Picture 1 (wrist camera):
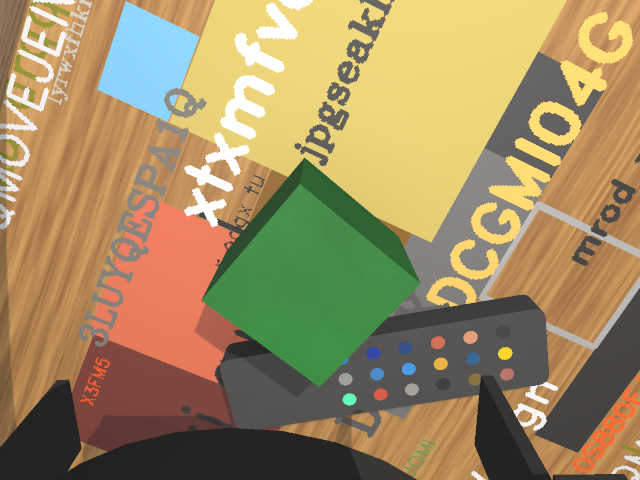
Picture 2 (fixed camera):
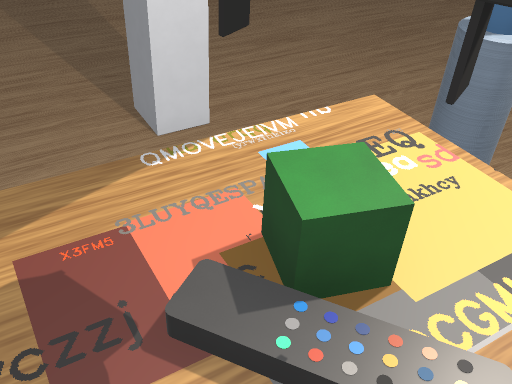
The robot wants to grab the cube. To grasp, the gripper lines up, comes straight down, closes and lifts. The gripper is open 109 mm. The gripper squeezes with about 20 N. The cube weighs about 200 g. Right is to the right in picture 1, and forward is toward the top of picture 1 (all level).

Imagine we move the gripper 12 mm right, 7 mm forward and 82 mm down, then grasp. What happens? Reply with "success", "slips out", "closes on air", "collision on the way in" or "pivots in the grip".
success
